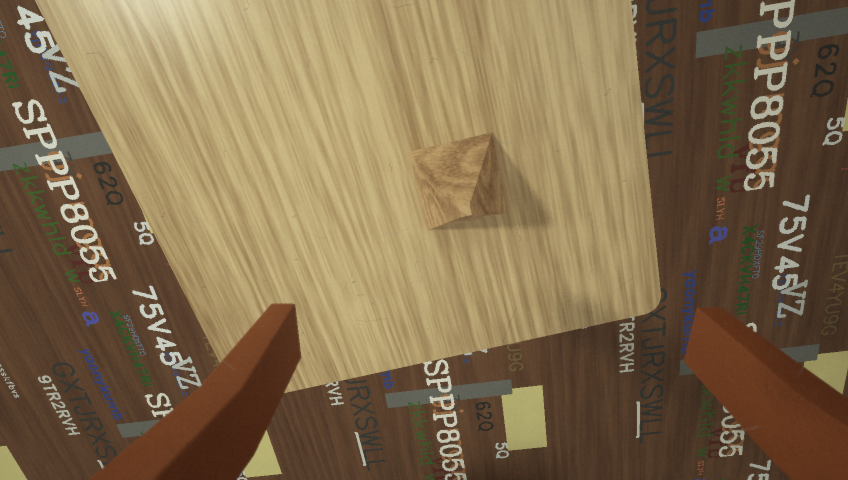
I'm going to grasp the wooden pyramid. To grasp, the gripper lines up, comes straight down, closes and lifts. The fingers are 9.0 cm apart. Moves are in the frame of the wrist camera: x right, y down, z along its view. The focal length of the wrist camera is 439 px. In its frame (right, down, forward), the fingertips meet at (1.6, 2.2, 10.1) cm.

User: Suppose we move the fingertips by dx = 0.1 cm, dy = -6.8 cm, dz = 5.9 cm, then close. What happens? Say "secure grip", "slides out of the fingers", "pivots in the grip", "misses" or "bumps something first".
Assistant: misses

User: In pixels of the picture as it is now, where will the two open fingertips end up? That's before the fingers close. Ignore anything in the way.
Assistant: (347, 112) and (594, 112)
